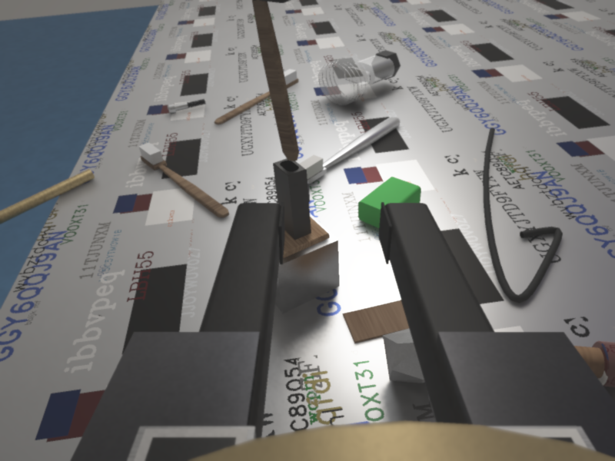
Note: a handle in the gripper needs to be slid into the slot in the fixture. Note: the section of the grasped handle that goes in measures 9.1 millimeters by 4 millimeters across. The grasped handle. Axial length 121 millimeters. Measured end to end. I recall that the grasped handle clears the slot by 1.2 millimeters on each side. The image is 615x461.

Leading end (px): (292, 159)
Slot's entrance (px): (289, 165)
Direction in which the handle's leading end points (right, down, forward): [0.17, 0.81, 0.57]
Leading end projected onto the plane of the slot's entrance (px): (292, 165)

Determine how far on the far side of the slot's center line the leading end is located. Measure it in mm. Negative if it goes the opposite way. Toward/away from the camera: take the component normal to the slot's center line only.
0

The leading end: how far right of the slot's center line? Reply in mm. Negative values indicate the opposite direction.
2

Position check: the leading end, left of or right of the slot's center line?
Right

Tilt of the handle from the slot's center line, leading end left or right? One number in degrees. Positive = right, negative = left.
5.6

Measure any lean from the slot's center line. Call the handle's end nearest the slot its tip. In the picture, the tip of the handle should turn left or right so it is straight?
left

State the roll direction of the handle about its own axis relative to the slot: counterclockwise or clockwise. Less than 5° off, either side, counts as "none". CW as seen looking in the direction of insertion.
Counterclockwise

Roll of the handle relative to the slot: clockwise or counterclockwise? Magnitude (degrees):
21.1° counterclockwise

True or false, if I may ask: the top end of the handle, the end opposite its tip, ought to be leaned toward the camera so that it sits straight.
True

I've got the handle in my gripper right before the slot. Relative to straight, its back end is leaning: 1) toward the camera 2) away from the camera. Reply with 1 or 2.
2
